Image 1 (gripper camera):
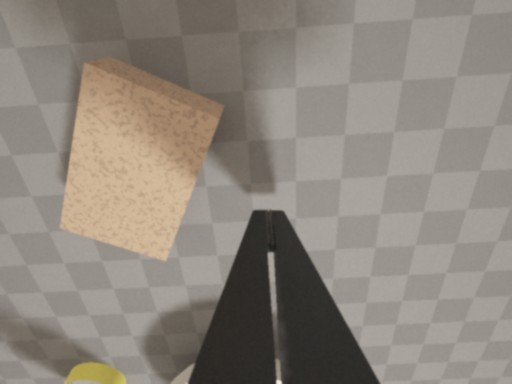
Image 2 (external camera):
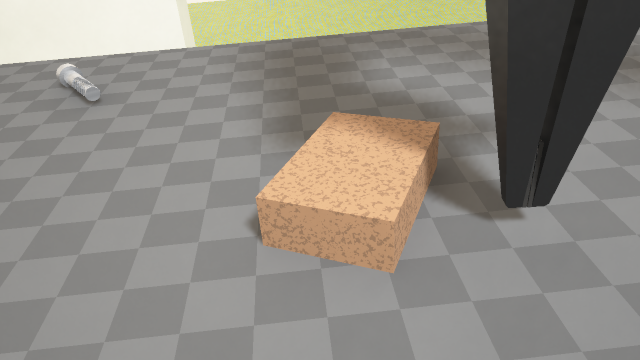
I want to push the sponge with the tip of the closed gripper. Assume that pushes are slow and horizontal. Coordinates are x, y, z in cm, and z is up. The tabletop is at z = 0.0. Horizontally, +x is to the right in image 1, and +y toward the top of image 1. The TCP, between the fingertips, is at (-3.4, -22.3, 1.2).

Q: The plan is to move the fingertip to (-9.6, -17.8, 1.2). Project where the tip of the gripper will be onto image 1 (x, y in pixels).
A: (147, 139)

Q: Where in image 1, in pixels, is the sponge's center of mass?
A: (140, 168)

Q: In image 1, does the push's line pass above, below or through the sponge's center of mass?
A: Above it

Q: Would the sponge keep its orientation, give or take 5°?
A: No.
